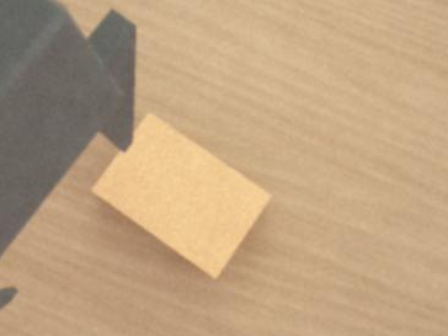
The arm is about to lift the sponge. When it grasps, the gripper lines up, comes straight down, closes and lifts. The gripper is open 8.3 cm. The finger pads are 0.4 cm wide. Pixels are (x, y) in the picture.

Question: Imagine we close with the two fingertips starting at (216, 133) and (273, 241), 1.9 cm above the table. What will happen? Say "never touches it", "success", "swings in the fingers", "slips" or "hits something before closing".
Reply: slips
